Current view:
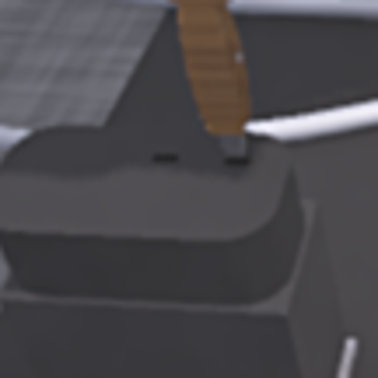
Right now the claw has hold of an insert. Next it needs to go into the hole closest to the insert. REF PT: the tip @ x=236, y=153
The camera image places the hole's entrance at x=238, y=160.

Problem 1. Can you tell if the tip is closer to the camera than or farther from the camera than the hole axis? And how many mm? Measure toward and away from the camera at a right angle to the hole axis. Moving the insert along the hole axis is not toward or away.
1 mm farther
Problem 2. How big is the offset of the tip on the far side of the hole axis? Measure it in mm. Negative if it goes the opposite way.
1
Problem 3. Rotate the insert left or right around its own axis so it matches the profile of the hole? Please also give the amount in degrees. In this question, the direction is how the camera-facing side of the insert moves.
Hard to tell from this view: probably between 19 deg left and 31 deg right. I'd look again from closer, or from another side.
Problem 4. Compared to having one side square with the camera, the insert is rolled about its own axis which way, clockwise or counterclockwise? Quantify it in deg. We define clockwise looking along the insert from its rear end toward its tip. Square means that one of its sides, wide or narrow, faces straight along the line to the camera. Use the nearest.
Can't tell exactly from this view: probably between 47 deg clockwise and 4 deg counterclockwise. A closer look or another angle would help.
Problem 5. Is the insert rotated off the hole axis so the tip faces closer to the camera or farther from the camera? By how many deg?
2 deg closer
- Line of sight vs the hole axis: 49 deg
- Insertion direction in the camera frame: [0.08, 0.67, 0.74]
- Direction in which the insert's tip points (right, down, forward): [0.07, 0.70, 0.71]
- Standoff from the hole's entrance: 1 mm
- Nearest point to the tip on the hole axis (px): x=236, y=156
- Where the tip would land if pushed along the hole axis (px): x=237, y=157
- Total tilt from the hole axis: 2 deg
